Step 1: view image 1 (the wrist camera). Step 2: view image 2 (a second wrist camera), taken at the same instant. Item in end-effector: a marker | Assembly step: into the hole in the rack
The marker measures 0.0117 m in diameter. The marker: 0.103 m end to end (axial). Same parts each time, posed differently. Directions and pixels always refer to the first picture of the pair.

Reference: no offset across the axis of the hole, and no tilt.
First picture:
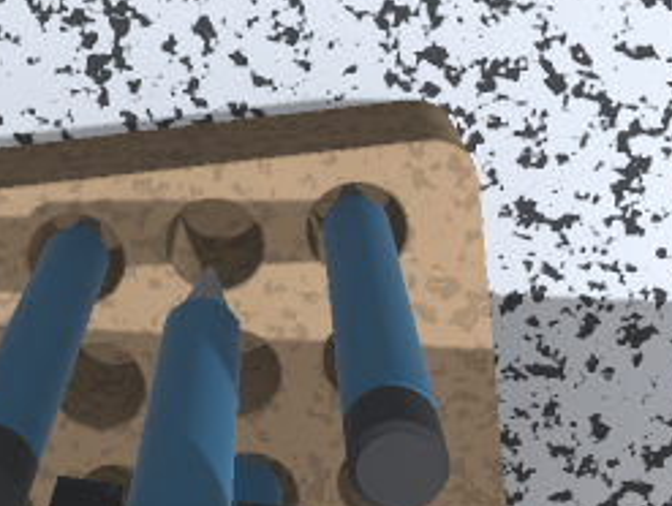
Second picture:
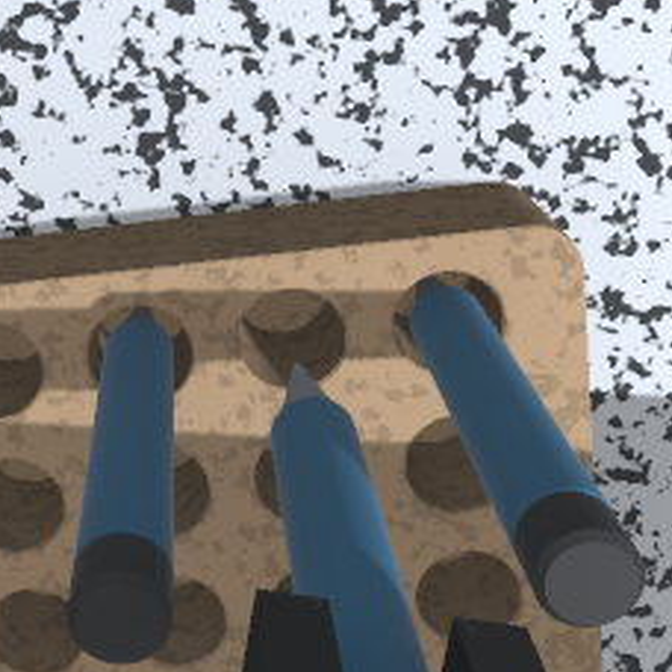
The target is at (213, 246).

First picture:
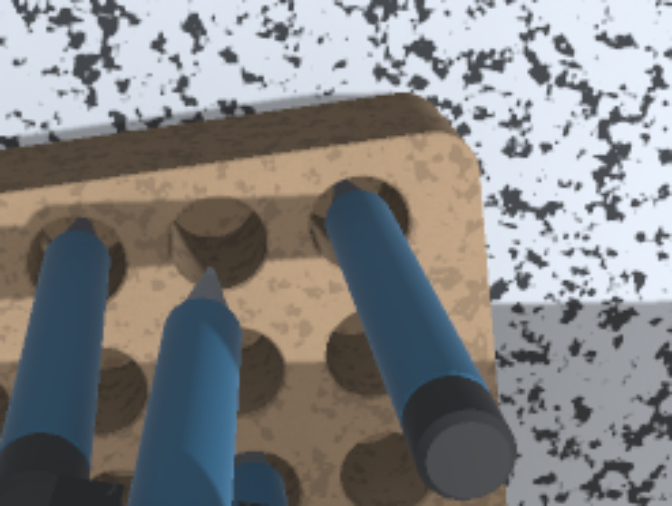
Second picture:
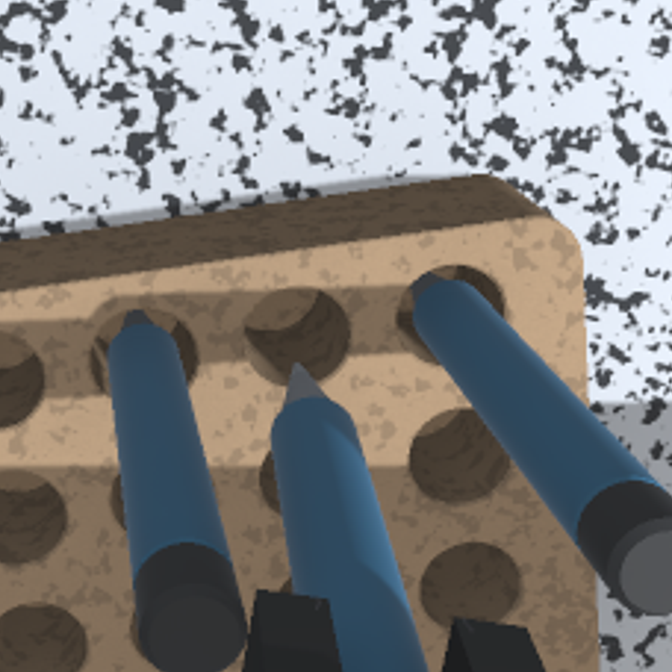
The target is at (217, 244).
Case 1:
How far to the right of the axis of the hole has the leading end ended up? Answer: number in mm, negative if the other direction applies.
-1.7
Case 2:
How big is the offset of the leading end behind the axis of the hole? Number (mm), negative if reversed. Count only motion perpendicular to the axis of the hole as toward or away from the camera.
0.7
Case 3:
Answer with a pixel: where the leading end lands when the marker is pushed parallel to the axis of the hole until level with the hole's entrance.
(208, 249)
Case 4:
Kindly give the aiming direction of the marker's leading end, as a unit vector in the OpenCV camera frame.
[0.07, -0.27, 0.96]

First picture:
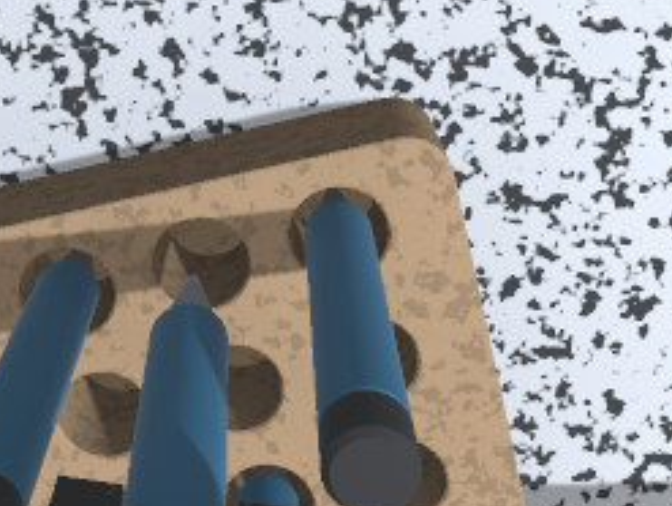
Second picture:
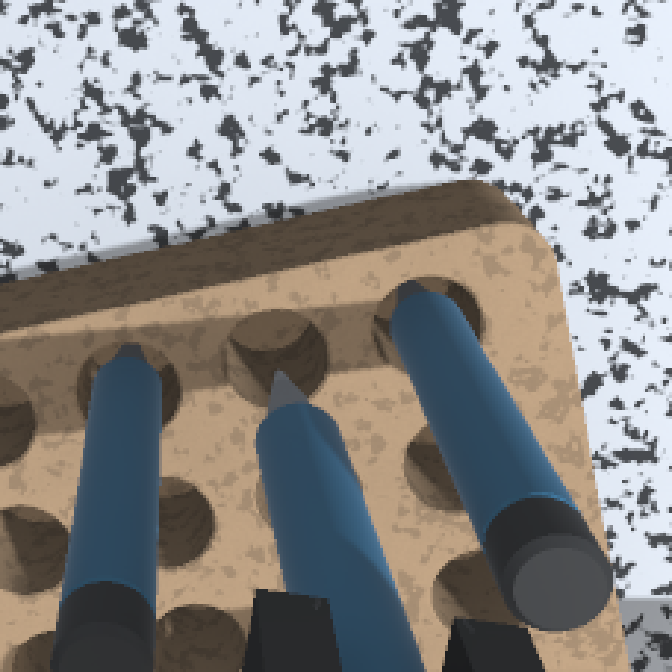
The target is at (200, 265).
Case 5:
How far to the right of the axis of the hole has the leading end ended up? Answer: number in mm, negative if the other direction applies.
-0.7
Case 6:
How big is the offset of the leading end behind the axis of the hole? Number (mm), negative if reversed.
-2.5
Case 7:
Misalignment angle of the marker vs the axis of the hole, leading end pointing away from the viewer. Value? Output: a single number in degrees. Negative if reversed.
1
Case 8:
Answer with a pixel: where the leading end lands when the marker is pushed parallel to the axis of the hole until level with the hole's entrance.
(198, 251)
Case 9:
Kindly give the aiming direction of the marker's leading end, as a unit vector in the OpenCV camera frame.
[0.04, -0.25, 0.97]

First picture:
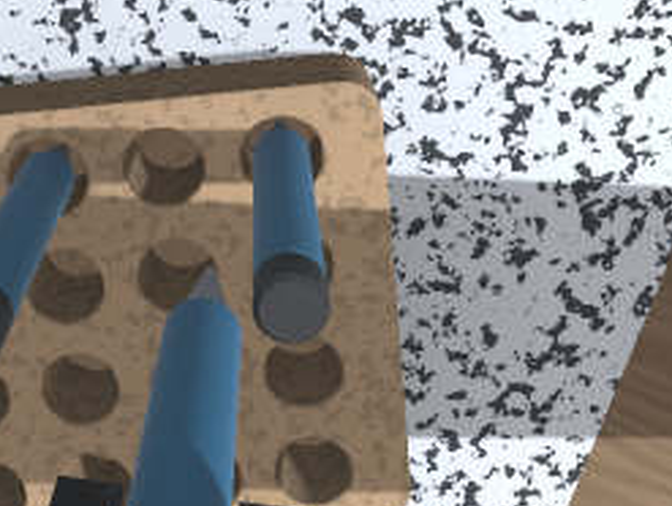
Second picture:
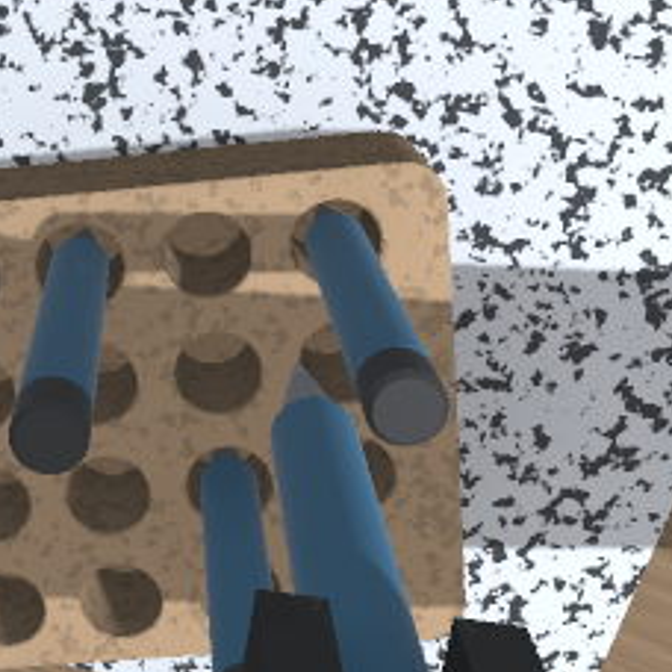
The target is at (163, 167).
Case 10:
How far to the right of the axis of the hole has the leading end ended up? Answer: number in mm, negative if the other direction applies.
11.9
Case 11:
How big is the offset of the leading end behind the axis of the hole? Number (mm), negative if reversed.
-2.0
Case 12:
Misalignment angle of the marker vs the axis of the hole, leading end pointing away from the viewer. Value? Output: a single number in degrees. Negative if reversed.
0
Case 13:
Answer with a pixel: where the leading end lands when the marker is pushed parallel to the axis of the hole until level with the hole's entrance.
(220, 168)
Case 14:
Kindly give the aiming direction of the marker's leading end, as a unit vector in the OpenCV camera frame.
[0.07, -0.27, 0.96]
